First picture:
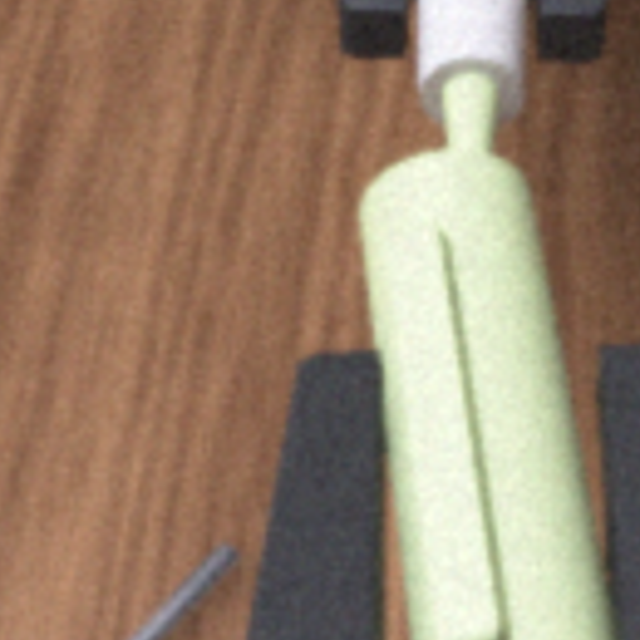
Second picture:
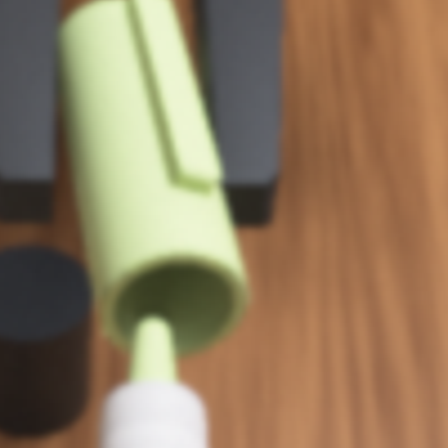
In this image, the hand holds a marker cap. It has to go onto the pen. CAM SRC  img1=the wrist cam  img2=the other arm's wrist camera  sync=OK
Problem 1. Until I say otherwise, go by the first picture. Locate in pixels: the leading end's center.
[445, 205]
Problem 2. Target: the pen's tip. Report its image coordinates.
[470, 180]
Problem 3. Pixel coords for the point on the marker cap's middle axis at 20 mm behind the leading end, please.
[479, 421]
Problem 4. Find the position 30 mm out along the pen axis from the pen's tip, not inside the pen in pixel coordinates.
[465, 504]
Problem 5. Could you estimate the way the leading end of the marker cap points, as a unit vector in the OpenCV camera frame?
[-0.13, -0.86, 0.50]
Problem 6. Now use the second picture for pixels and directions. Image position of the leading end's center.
[174, 308]
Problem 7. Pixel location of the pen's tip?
[152, 331]
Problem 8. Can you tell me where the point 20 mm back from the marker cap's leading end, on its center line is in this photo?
[142, 171]
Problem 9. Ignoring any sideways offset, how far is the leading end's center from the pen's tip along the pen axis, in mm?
3 mm
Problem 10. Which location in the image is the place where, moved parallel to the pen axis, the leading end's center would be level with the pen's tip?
[174, 331]
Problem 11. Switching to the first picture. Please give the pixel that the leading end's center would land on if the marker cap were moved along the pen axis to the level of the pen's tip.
[446, 179]
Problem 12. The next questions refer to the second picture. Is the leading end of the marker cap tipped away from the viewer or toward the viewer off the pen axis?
Toward
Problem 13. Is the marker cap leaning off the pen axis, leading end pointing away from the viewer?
No
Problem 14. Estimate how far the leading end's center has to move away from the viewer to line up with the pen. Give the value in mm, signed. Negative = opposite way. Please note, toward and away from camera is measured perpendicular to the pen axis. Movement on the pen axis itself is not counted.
0
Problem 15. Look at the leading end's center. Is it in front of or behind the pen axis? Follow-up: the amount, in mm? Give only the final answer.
0 mm
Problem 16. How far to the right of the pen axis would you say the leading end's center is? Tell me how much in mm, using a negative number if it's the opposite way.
+2
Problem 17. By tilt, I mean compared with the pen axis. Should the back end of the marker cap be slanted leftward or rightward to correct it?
It should be slanted rightward.
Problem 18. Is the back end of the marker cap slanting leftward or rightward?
It slants leftward.
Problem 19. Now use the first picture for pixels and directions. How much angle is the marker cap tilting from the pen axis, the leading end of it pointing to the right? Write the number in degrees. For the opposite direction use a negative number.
-8
